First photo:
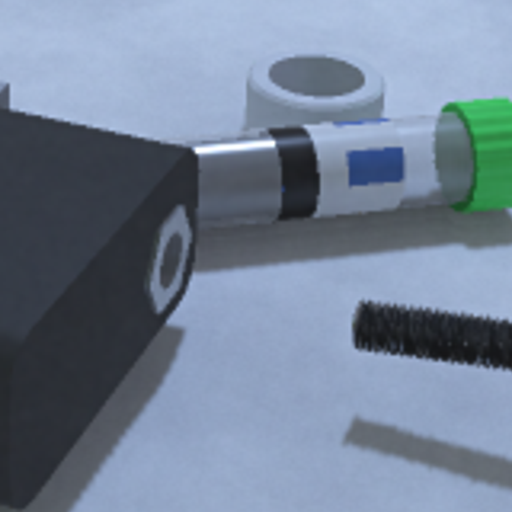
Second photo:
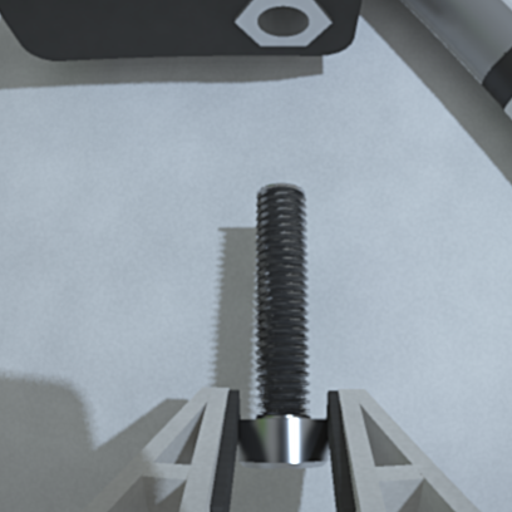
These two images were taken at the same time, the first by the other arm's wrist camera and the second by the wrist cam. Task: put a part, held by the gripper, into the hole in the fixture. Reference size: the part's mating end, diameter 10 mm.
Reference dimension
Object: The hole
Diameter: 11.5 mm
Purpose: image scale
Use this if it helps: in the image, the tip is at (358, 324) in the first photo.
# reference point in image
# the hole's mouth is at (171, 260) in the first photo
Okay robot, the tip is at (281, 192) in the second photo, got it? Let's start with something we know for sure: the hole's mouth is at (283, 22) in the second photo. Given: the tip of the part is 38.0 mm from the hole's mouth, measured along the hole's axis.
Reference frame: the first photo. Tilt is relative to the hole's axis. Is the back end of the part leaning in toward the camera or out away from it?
toward

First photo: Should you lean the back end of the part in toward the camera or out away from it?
away

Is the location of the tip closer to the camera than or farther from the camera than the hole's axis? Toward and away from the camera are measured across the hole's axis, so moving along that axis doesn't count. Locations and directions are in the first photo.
farther

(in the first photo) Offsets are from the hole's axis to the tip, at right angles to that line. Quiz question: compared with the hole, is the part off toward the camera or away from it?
Away from it
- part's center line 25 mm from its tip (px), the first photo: (489, 342)
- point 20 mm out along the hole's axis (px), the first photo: (269, 283)
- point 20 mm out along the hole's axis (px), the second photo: (282, 101)
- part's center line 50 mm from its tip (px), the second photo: (283, 458)
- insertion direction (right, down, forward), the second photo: [0.00, -0.94, 0.34]
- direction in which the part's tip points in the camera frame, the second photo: [-0.02, -0.90, 0.44]
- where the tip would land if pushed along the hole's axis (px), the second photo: (282, 33)
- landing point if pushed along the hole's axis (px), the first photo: (170, 280)
